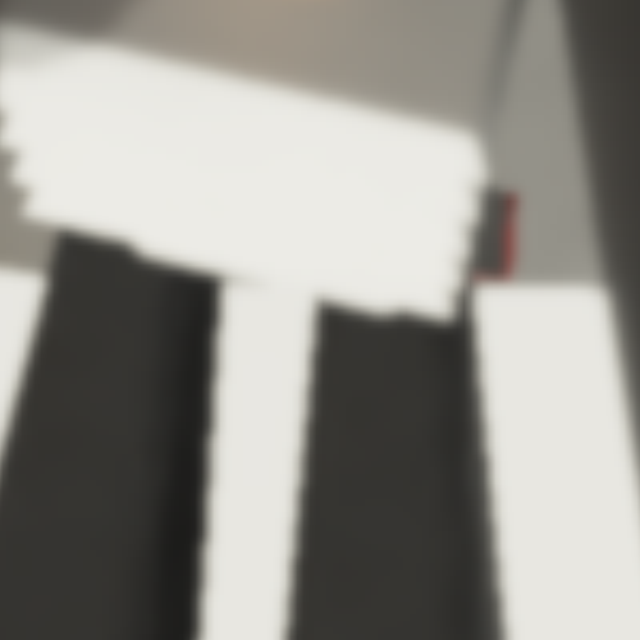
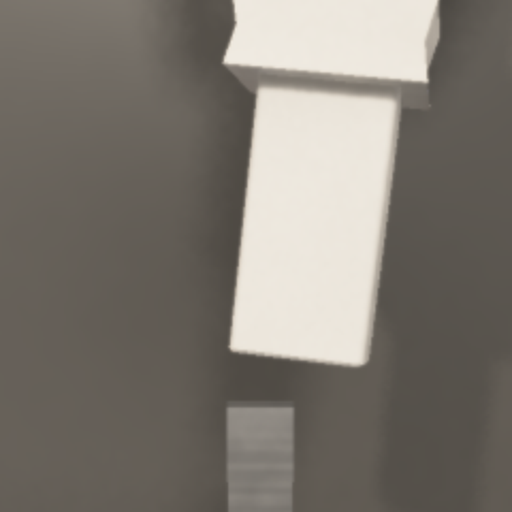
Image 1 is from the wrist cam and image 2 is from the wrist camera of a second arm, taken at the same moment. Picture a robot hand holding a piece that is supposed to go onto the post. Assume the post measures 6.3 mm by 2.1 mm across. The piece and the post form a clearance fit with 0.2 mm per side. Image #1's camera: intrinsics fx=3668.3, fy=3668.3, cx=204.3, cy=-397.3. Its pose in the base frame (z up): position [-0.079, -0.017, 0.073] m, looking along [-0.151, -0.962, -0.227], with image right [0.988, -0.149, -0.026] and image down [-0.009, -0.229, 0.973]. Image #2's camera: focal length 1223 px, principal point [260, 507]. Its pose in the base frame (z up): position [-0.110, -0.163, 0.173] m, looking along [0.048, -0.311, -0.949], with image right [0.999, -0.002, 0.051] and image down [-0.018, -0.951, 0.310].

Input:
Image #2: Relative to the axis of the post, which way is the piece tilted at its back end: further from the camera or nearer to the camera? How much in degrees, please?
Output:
further, 10°

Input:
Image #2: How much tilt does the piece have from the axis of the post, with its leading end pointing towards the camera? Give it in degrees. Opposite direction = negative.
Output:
10

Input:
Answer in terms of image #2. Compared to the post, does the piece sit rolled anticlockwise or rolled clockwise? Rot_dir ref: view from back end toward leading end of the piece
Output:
clockwise

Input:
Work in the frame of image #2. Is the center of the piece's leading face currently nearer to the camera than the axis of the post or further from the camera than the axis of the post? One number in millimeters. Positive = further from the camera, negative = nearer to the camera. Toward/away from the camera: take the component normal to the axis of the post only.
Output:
-1.4

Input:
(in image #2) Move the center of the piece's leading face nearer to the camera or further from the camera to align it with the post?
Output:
further

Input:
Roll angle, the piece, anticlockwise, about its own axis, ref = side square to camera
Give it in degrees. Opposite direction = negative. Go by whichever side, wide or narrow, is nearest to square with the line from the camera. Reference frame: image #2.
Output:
-6

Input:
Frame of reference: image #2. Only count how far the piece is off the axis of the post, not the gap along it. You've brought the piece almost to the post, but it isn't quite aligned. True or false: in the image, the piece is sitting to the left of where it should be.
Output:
False

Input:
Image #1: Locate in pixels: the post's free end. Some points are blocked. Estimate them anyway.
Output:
[222, 163]

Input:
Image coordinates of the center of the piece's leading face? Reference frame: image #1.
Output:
[285, 197]

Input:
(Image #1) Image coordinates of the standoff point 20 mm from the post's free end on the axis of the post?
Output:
[153, 142]

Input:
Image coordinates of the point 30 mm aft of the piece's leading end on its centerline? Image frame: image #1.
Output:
[282, 43]

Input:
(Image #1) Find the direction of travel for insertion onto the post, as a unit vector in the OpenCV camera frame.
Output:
[0.15, 0.19, 0.97]

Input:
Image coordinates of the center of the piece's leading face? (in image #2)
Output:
[300, 357]

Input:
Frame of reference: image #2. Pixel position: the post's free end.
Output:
[260, 404]

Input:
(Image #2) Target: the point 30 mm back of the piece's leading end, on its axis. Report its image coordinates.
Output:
[340, 19]

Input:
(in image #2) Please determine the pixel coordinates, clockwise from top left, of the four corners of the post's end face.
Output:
[227, 401], [292, 401], [293, 407], [227, 407]

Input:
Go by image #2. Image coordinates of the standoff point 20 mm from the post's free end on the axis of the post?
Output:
[260, 189]

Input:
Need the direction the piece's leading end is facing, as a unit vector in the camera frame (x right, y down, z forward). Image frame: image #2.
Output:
[-0.11, 0.98, 0.18]

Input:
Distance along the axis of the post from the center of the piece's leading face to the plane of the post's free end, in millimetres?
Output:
4.9 mm

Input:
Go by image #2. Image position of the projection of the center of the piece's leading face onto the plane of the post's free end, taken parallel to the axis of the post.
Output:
[299, 408]

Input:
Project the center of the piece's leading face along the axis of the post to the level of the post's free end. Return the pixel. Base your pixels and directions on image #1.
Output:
[298, 200]

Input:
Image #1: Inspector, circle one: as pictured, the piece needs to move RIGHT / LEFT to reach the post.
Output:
Left

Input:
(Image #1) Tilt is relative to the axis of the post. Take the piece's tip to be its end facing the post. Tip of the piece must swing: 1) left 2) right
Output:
2

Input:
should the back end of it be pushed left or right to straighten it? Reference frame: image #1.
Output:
left
